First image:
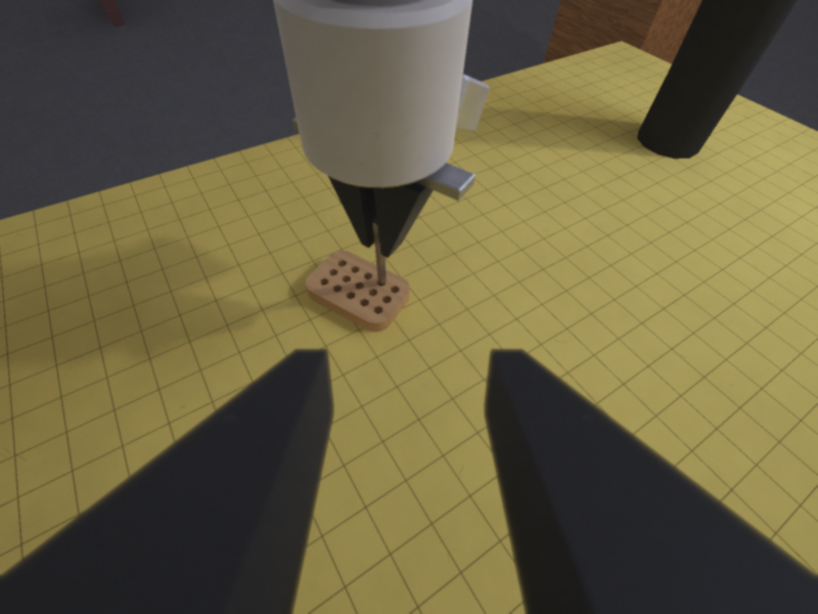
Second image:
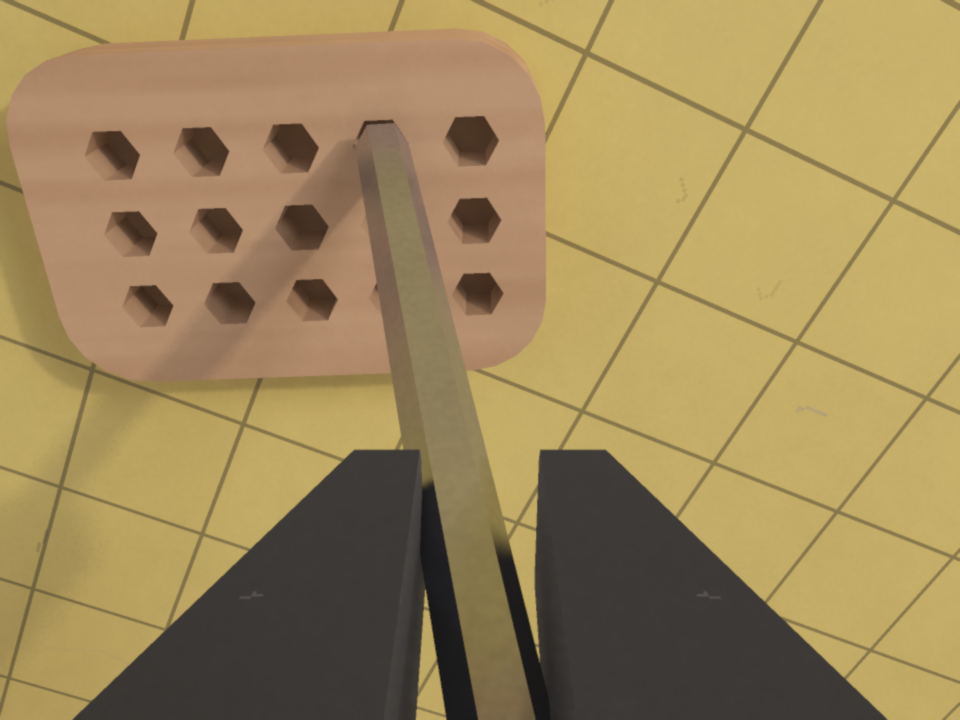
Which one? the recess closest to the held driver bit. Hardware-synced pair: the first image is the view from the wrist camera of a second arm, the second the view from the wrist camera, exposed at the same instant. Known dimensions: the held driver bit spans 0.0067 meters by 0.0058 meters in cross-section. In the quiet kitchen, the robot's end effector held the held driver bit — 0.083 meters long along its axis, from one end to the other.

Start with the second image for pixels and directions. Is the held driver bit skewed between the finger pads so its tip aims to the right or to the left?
Left
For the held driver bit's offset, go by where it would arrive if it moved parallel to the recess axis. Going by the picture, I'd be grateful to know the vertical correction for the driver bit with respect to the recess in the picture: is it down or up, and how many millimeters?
Down, 0.7 mm
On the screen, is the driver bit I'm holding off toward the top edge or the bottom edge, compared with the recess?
top
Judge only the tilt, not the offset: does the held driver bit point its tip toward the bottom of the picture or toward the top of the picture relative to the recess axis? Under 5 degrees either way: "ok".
Up
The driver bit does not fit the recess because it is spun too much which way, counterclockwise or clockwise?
clockwise
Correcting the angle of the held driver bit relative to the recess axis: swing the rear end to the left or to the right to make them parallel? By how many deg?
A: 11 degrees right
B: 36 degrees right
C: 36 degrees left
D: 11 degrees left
D
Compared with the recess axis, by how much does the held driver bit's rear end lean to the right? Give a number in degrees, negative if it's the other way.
11
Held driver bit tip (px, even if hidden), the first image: (382, 280)
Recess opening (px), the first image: (381, 282)
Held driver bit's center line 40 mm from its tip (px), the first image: (380, 256)
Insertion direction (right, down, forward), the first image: [-0.03, 0.60, 0.80]
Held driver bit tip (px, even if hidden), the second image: (381, 143)
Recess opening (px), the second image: (380, 145)
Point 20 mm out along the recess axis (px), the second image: (361, 189)
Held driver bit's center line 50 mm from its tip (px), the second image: (441, 434)
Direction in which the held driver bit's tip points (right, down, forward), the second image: [-0.18, -0.67, 0.72]
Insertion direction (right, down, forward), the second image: [0.00, -0.46, 0.89]
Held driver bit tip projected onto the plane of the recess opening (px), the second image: (383, 139)
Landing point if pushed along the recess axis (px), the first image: (382, 282)
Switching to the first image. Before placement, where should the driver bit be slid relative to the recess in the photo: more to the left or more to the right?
It should be slid more to the left.
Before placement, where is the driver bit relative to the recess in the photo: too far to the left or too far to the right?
It's too far to the right.
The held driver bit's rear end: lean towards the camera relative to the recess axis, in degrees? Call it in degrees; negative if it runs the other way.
19
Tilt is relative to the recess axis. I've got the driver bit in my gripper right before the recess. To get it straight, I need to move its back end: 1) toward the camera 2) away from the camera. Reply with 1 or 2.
2
